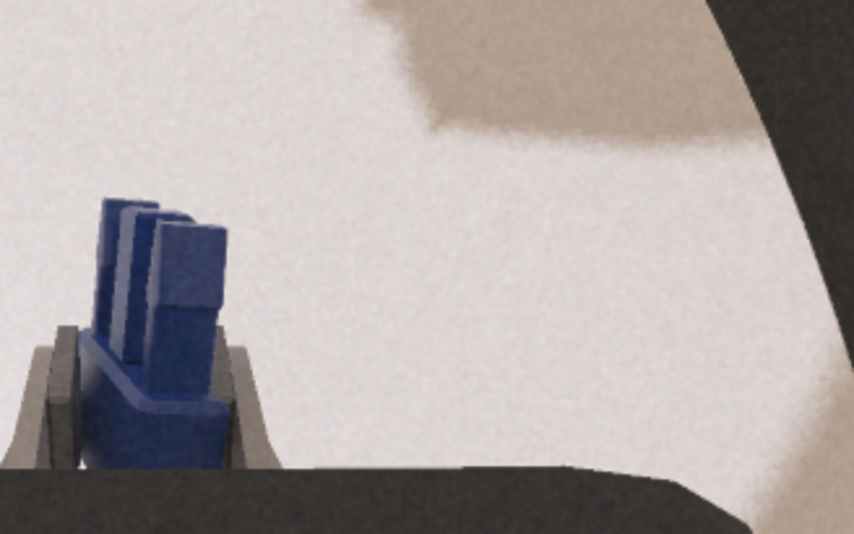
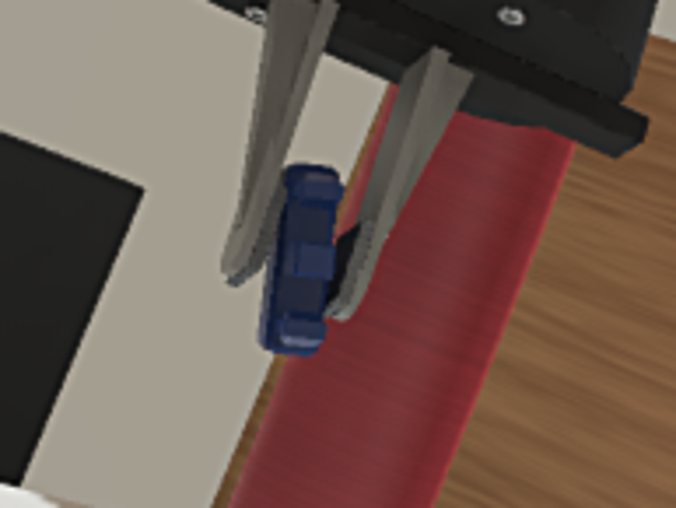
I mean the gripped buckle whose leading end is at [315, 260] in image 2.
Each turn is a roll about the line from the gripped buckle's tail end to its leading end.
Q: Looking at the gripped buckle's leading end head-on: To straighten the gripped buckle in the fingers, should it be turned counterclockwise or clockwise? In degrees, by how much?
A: clockwise, 15.0°
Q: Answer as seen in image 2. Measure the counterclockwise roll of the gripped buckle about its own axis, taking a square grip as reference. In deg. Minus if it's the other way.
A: 15.0
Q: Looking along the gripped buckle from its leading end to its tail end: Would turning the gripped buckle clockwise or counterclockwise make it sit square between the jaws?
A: clockwise
